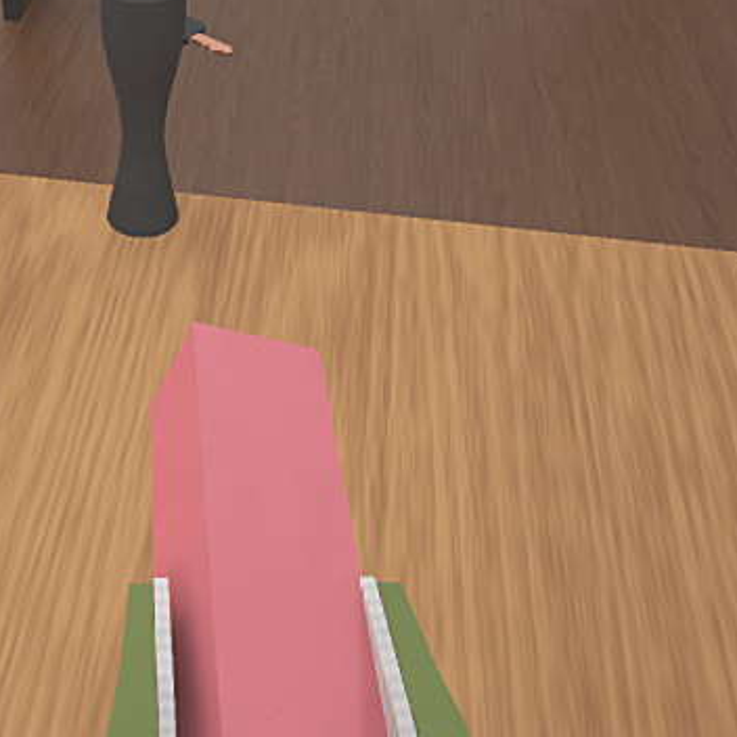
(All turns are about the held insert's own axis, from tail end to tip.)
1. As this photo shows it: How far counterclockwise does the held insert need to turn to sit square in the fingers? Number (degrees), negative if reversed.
+18.0
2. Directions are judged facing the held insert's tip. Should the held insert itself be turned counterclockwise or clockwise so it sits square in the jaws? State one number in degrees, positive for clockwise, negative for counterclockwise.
+18.0
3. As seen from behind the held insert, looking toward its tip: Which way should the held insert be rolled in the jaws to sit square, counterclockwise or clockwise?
Counterclockwise
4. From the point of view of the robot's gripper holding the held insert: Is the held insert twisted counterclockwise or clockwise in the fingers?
Clockwise
